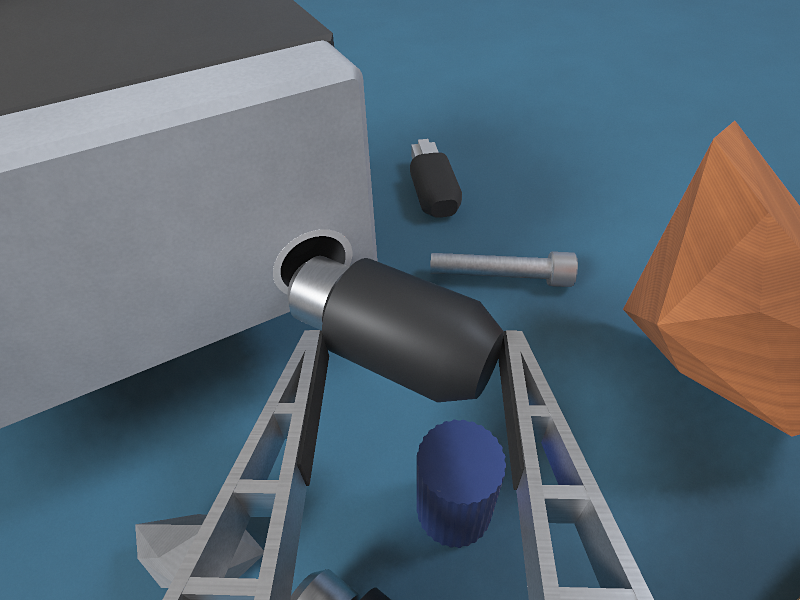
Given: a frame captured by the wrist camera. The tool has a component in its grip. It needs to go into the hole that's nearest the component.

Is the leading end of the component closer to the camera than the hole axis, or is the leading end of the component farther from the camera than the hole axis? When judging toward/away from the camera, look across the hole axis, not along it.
farther
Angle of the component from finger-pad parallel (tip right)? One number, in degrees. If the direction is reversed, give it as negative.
-62.1
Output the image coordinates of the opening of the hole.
(313, 264)
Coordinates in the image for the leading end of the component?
(302, 284)
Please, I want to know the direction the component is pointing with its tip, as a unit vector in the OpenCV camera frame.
[-0.87, -0.36, 0.35]
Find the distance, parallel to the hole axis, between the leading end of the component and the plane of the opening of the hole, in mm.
3 mm
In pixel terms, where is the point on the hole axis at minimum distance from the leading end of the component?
(318, 272)
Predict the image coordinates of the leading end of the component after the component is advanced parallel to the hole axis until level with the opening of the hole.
(298, 276)
